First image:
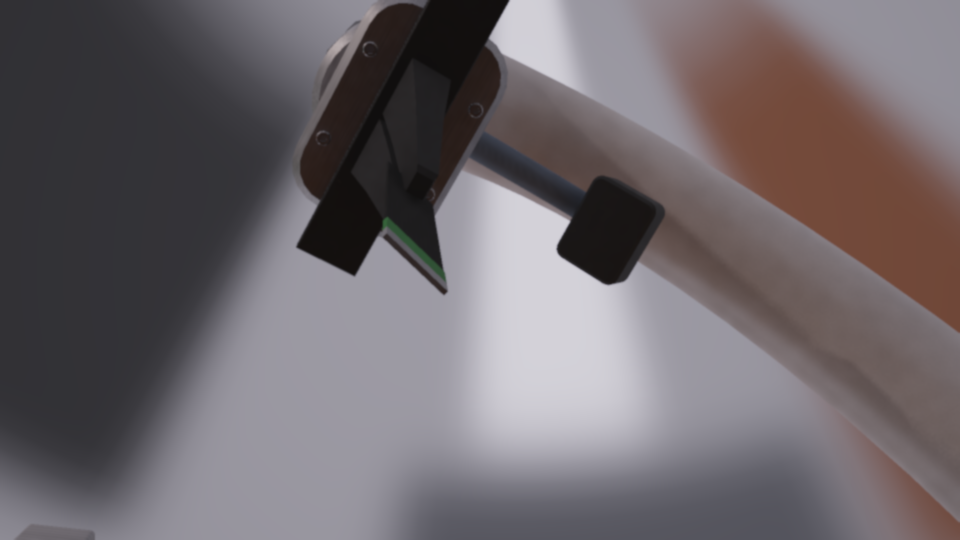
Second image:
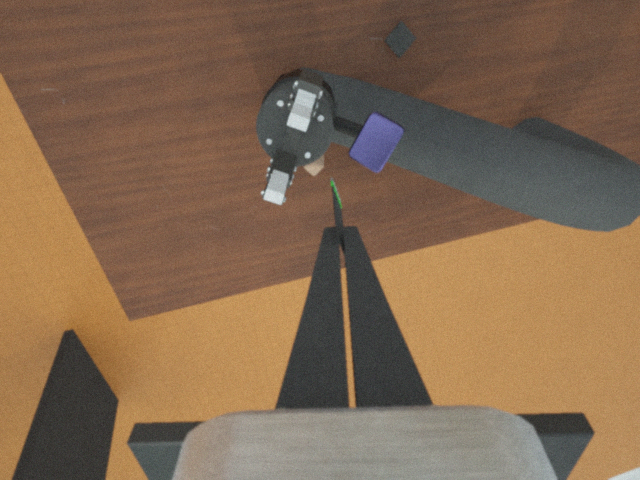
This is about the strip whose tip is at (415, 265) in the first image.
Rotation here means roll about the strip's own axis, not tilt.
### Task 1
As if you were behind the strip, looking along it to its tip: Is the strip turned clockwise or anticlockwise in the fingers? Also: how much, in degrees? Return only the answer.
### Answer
16.6° anticlockwise
